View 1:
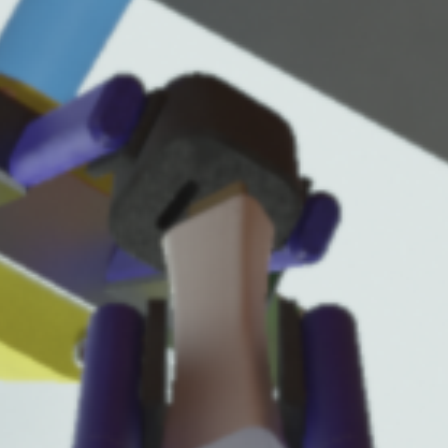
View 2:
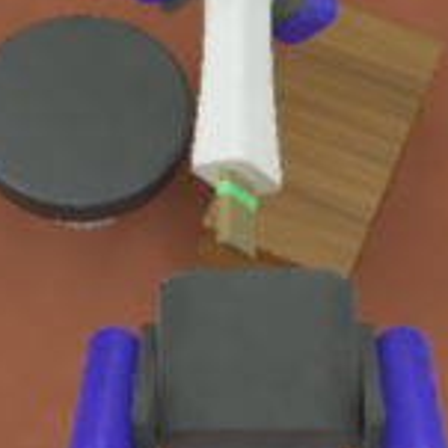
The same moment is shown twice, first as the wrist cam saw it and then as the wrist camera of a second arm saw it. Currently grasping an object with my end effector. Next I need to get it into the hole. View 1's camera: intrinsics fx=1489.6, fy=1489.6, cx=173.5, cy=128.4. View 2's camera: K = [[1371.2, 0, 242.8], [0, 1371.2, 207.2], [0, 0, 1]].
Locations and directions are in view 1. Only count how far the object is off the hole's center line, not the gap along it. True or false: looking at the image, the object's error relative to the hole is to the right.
True
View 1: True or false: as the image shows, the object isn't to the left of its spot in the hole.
True
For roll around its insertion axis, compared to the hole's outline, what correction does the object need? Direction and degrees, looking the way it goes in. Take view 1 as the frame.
Counterclockwise 25.4°
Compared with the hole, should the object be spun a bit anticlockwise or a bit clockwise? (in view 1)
anticlockwise
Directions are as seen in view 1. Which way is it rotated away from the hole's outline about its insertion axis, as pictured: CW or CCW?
CW
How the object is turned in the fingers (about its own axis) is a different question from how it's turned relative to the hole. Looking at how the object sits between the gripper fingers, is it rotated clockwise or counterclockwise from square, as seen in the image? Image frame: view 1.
Counterclockwise
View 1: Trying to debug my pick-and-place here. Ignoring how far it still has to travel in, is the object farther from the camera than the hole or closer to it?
Closer
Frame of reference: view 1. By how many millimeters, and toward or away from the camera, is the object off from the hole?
5.0 mm toward the camera.
